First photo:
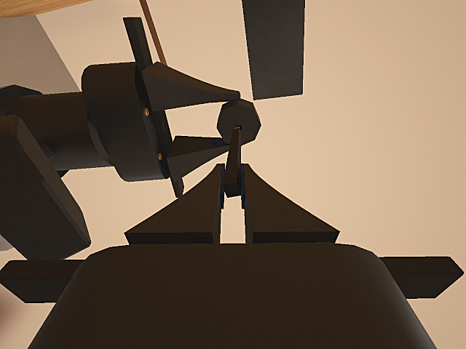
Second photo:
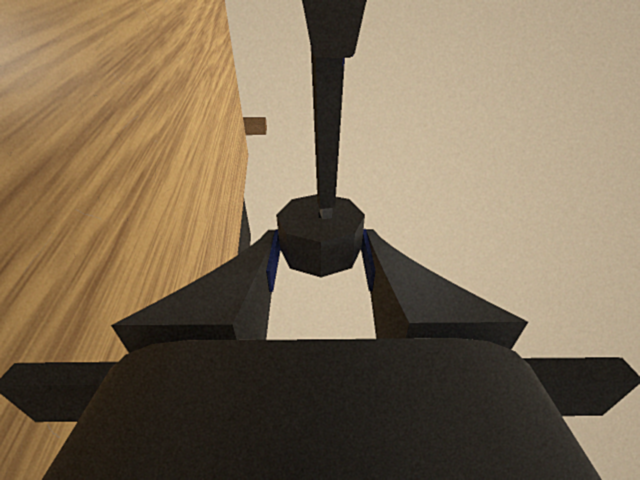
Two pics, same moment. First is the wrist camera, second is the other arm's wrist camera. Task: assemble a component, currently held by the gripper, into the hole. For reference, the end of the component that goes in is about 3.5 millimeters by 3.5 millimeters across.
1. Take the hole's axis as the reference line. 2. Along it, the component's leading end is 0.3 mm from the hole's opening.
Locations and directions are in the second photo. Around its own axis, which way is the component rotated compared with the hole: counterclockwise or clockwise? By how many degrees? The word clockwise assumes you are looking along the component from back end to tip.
Unclear from this view: somewhere between 26° clockwise and 18° counterclockwise. I'd look again from closer, or from another side.
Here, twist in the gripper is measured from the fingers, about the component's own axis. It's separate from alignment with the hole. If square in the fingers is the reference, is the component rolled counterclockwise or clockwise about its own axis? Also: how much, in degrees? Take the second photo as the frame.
Hard to tell from this view: somewhere between 7° counterclockwise and 51° counterclockwise. I'd look again from closer, or from another side.
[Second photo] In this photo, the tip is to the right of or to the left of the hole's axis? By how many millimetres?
0.8 mm right
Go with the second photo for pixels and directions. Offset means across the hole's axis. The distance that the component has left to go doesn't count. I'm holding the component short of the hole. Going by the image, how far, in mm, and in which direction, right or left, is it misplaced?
0.8 mm, right
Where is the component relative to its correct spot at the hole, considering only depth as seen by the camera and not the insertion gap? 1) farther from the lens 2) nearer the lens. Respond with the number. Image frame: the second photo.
2
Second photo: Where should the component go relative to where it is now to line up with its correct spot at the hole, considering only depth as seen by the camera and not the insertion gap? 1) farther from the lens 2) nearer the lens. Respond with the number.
1
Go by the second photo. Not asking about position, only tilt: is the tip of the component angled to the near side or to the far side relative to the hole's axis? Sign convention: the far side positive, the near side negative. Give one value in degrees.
3
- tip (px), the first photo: (237,129)
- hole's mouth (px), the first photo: (238,128)
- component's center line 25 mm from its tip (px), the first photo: (235,145)
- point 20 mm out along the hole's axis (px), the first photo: (239,140)
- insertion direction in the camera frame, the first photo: [-0.01, -0.59, 0.81]
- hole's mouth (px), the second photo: (323,214)
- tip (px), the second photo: (326,215)
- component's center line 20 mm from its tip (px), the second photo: (326,164)
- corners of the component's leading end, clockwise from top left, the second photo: (320,213), (329,212), (332,218), (322,219)
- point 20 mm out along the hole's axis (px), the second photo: (324,162)
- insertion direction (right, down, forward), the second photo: [0.00, 0.79, 0.62]
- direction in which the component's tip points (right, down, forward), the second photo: [0.00, 0.75, 0.66]
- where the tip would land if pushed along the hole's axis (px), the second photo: (326,216)
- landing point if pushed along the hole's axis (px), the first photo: (237,129)
